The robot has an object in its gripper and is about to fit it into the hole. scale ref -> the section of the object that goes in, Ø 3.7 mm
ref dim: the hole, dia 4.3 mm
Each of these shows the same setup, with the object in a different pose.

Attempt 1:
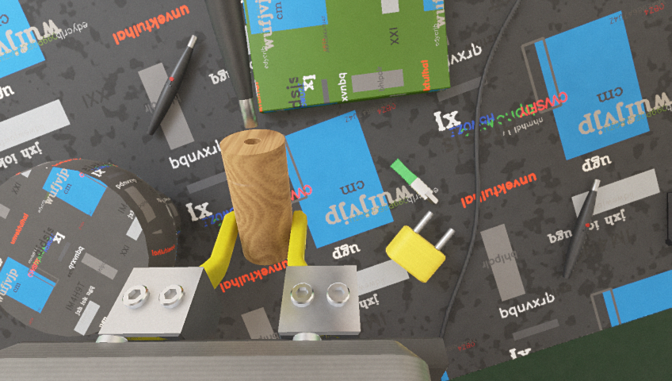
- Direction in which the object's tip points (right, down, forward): [0.10, 0.88, 0.47]

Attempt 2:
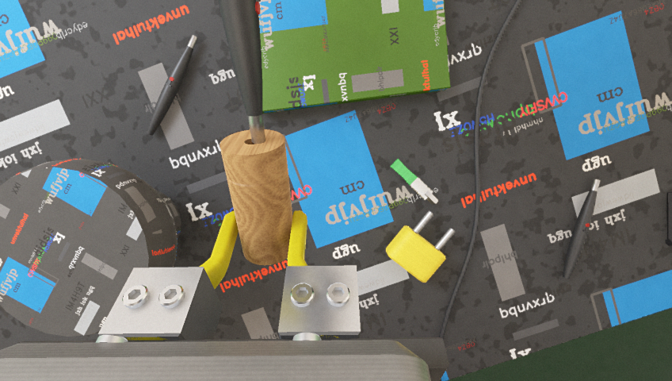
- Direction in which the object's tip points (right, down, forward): [0.01, 0.85, 0.53]

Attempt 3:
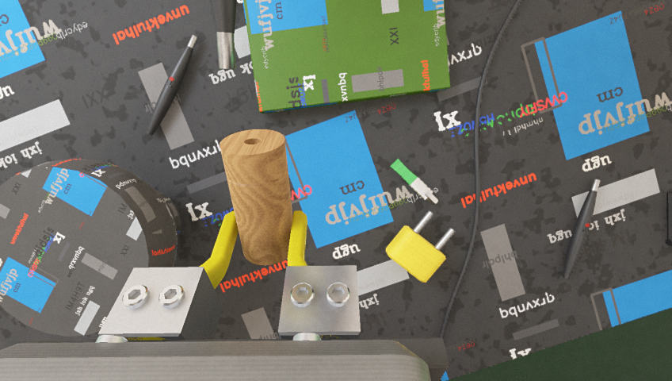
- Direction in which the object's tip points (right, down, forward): [-0.07, 0.92, 0.38]

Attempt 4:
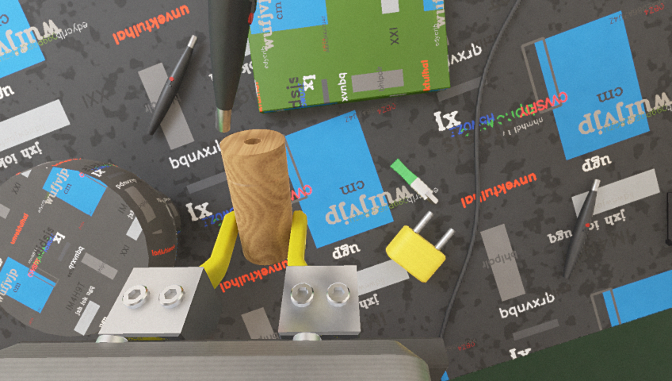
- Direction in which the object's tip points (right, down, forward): [-0.31, 0.59, 0.75]

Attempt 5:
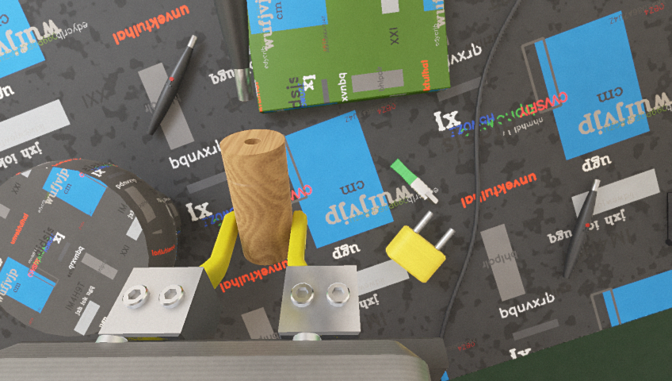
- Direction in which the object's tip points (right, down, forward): [0.01, 0.85, 0.53]

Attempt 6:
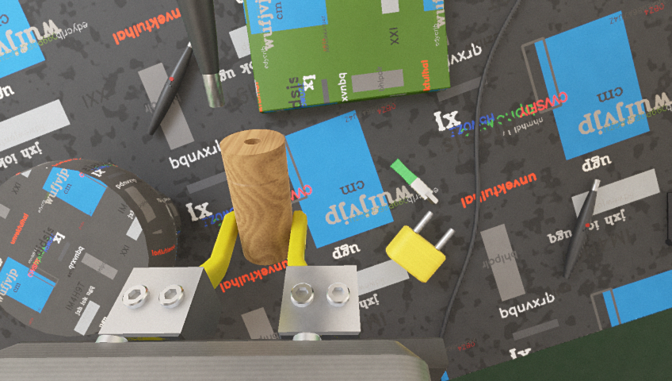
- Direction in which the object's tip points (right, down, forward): [0.01, 0.85, 0.53]

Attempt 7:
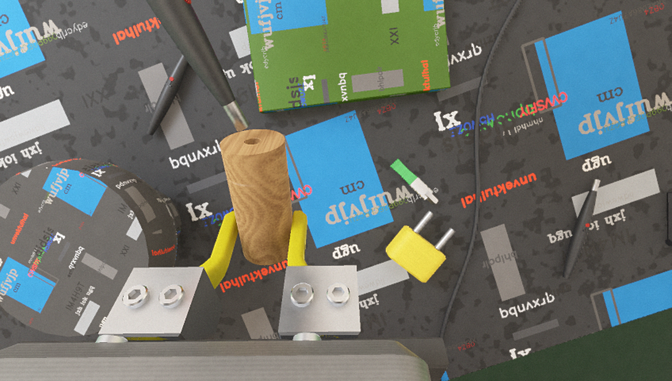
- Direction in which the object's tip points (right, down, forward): [0.37, 0.77, 0.52]

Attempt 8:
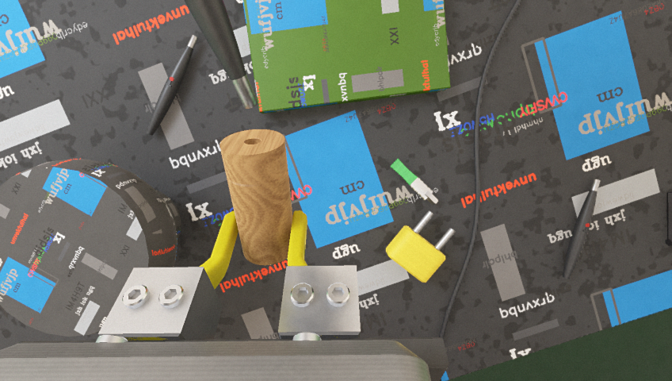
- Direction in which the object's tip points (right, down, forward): [0.25, 0.75, 0.61]
